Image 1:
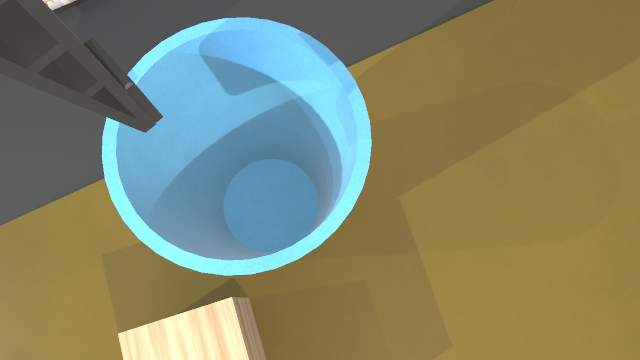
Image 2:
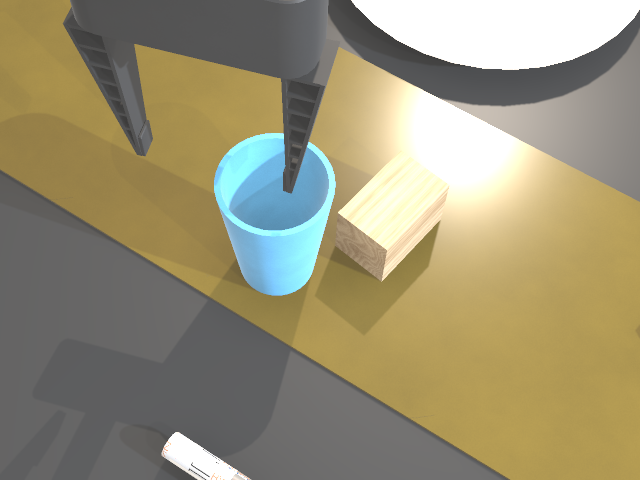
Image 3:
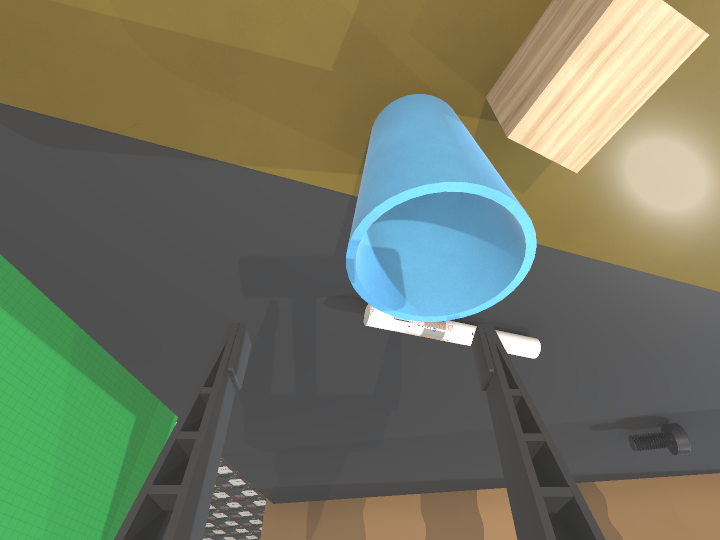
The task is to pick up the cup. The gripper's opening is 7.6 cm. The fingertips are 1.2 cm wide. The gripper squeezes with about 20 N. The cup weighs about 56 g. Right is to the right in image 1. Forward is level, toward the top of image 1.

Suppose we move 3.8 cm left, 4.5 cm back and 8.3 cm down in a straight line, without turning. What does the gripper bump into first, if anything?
The cup
